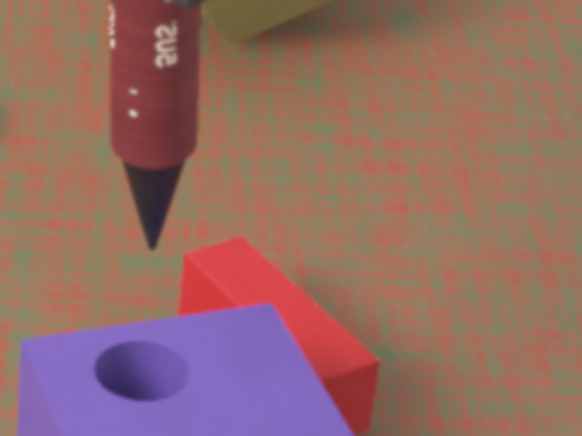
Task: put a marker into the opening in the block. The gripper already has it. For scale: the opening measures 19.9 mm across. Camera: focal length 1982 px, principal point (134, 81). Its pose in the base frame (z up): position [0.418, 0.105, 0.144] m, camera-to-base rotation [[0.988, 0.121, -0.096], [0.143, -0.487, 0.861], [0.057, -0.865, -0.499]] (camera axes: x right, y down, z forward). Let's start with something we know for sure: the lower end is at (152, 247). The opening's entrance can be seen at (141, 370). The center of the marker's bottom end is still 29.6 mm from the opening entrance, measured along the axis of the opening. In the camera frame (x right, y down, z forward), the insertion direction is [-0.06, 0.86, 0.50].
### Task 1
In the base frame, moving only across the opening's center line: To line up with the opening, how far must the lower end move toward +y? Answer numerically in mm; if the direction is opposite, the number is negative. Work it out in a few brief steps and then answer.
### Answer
Move to the right ≈ -0.2 mm, along [1.00, 0.09, 0.00]
Move further from the camera ≈ -1.9 mm, along [-0.09, 1.00, 0.00]
y: -0.2 × 0.09 + -1.9 × 1.0 = -1.9 mm
Final answer: -1.9
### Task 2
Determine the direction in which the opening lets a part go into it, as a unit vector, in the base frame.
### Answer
[0.00, 0.00, -1.00]
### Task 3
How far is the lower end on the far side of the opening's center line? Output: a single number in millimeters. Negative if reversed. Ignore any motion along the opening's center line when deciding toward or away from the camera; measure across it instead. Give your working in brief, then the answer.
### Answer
Lower end at (152, 247), opening at (141, 370)
Gap along the axis ≈ 29.6 mm
Pushed straight in, it lands at (143, 365)
Its miss has a component of 5.6 px further from the camera
Scale that way ≈ 3.02 px/mm
Offset = 5.6 / 3.02 = 1.9 mm
Final answer: +1.9
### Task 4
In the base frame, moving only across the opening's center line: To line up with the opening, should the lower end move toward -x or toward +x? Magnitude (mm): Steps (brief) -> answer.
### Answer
Move to the right ≈ -0.2 mm, along [1.00, 0.09, 0.00]
Move further from the camera ≈ -1.9 mm, along [-0.09, 1.00, 0.00]
x: -0.2 × 1.0 + -1.9 × -0.09 = 0.0 mm
Final answer: 0.0 mm
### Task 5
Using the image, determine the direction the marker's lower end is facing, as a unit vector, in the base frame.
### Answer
[0.03, 0.15, -0.99]
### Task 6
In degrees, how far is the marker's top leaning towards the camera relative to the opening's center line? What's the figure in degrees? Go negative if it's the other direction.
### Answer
+8
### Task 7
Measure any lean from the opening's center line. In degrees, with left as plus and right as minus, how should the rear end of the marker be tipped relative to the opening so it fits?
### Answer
-3°
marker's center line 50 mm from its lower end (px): (155, 48)
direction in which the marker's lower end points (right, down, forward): [0.00, 0.78, 0.62]
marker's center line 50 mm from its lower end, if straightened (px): (168, 27)
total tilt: 9°
